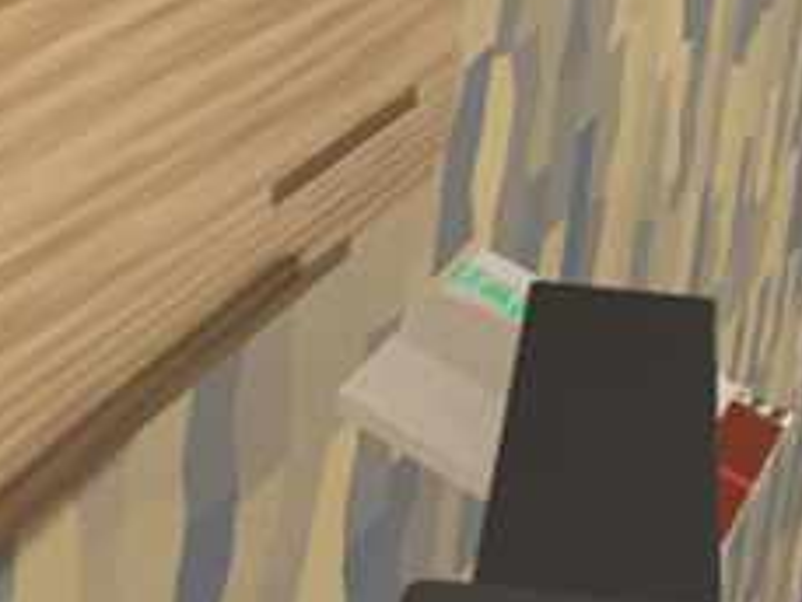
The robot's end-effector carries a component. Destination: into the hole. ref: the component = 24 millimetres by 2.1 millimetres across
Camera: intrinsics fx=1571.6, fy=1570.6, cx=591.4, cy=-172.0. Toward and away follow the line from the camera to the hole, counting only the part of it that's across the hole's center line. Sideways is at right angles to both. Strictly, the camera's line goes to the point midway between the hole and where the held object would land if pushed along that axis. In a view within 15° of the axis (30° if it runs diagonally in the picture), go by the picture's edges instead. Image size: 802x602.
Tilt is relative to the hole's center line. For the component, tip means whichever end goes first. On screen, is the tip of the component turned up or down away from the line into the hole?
up
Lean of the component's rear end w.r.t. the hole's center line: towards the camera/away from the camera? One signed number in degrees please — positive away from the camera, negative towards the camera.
7
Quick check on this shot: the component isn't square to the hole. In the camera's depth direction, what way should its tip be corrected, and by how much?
Away from the camera, 7°
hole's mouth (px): (349,142)
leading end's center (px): (412,321)
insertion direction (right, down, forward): [-0.90, -0.19, 0.38]
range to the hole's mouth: 15.2 cm
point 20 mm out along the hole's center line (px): (539,202)
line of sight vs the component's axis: 74°
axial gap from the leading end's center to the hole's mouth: 12.8 mm
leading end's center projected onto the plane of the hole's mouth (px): (289,277)
